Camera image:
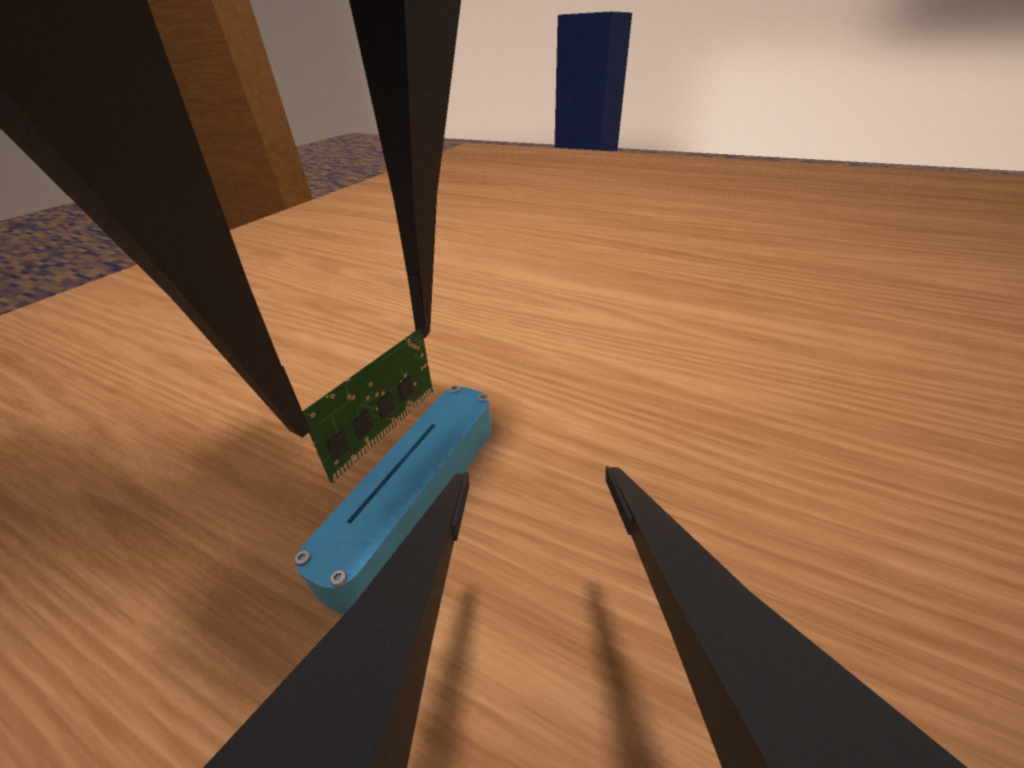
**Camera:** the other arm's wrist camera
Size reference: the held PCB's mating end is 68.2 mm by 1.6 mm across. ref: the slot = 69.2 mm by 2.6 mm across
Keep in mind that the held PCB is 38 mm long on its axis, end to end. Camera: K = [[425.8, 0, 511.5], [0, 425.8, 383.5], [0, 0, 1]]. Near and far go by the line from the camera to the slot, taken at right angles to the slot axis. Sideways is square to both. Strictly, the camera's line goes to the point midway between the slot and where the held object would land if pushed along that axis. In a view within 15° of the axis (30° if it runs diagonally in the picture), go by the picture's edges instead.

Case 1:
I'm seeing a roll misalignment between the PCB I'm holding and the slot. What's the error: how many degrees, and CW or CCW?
2° CW
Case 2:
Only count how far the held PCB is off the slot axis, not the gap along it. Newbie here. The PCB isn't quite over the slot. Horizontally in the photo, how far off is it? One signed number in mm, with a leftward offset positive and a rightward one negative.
-1 mm
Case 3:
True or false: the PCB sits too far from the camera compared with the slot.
False
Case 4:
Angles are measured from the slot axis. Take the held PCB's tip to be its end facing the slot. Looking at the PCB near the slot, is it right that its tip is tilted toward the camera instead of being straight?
Yes
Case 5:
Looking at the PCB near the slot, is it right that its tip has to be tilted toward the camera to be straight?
No
